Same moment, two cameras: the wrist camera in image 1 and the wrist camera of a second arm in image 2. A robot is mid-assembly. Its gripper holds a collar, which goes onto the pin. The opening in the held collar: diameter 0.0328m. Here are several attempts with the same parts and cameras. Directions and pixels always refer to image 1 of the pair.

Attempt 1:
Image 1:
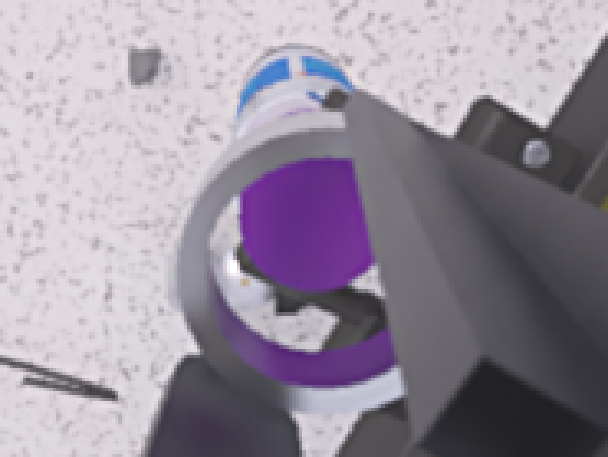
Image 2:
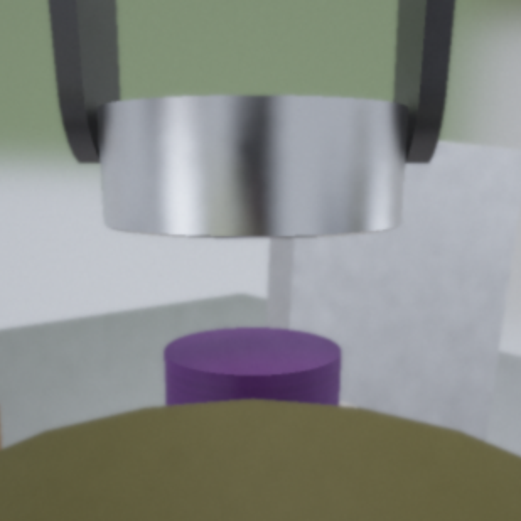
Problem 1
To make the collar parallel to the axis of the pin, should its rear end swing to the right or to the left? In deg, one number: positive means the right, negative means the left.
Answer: 0

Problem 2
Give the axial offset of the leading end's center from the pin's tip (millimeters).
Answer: 18.0 mm

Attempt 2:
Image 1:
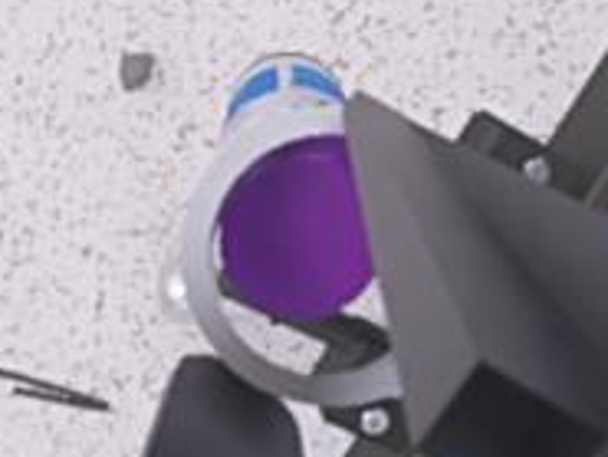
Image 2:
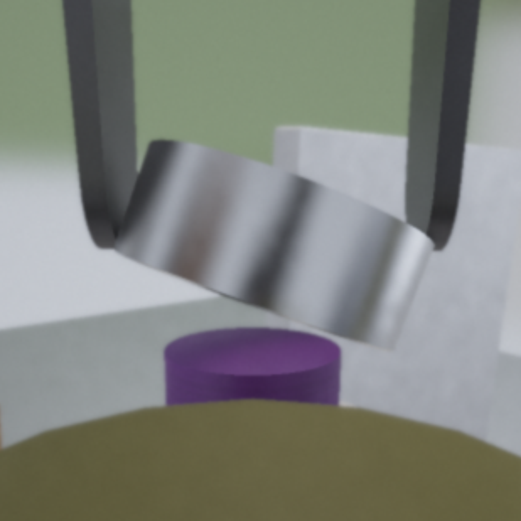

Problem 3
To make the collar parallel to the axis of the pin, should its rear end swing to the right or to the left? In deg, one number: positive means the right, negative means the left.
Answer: -5

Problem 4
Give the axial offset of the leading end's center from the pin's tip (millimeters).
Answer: 7.6 mm

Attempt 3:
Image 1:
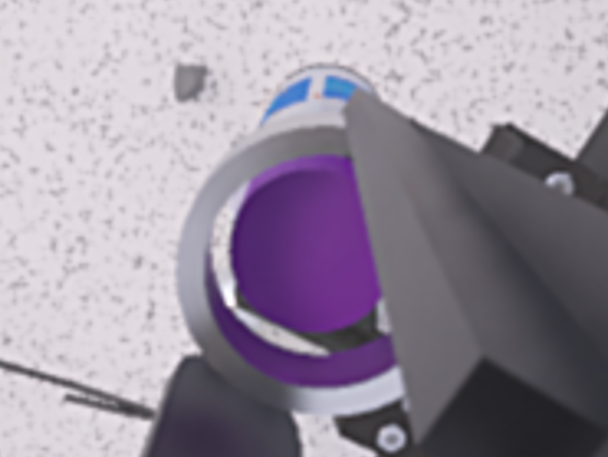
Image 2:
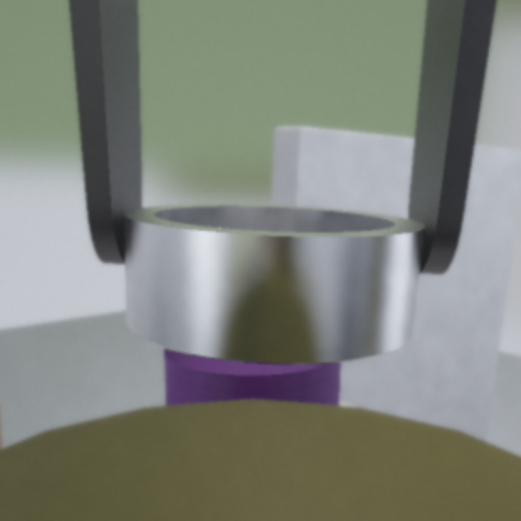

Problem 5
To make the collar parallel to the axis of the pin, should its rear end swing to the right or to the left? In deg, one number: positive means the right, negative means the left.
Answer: -2

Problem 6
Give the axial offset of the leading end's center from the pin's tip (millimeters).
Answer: 4.2 mm

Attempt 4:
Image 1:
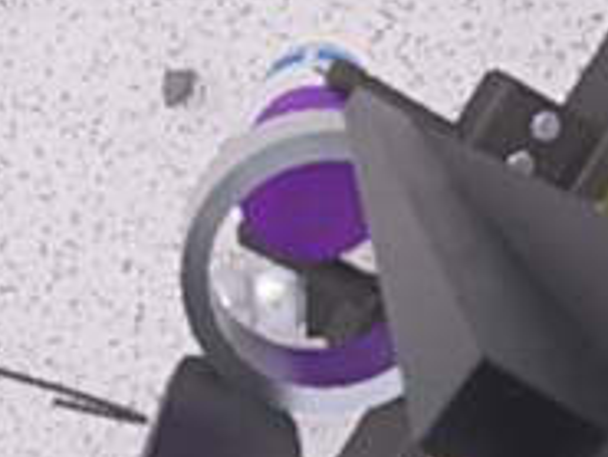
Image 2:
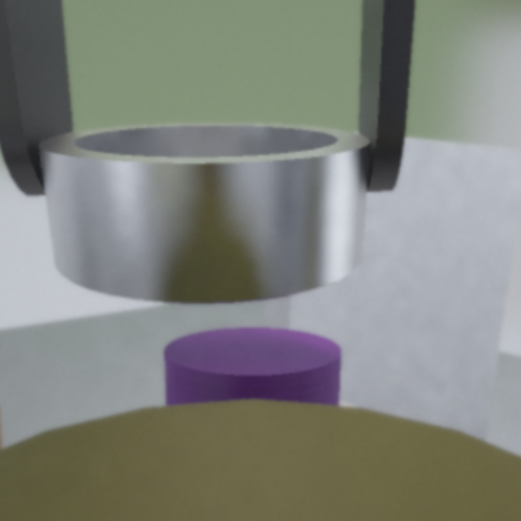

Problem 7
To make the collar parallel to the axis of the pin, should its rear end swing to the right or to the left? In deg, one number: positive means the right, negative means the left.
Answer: -7

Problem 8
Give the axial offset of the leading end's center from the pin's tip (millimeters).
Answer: 14.4 mm

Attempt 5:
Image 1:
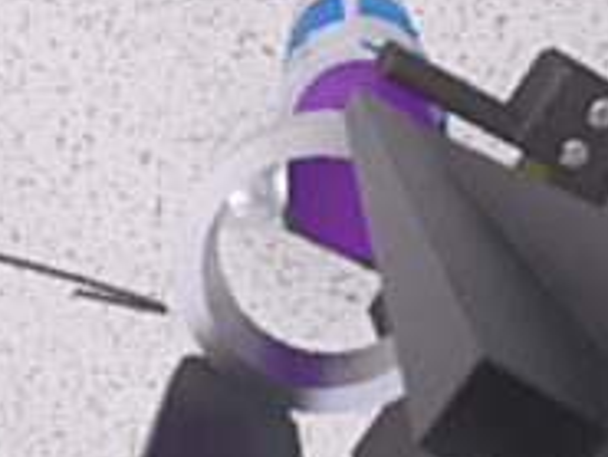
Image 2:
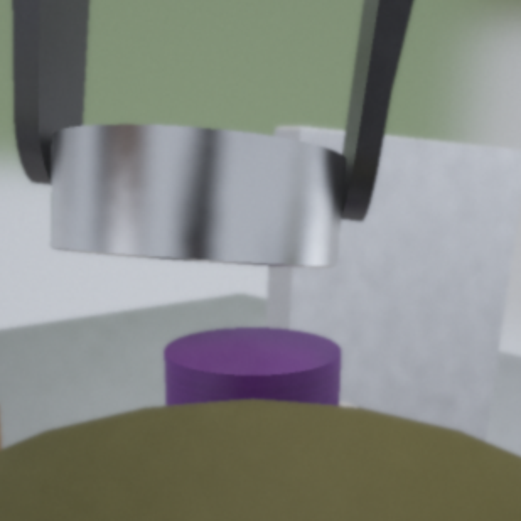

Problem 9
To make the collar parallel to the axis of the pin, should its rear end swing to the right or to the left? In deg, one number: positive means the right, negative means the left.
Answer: +3

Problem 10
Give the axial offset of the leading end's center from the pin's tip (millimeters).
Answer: 13.0 mm

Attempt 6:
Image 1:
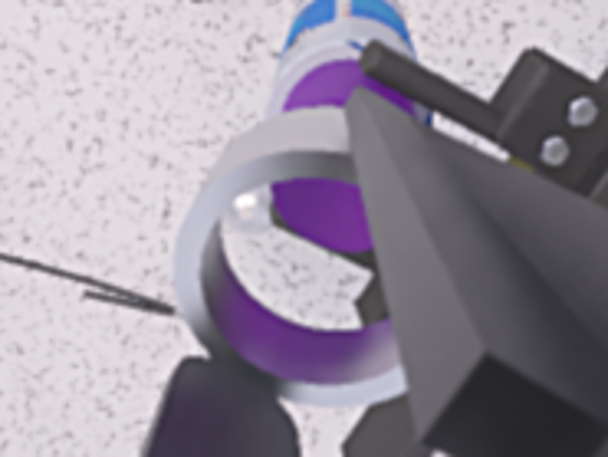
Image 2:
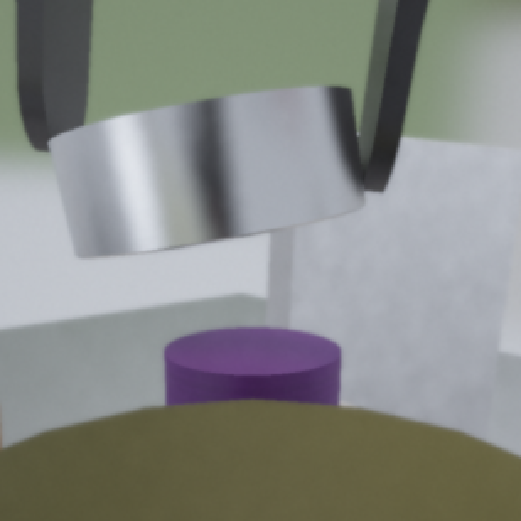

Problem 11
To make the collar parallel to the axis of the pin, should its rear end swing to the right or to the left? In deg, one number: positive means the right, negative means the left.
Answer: +6

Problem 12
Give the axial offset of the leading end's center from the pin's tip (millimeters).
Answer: 17.1 mm
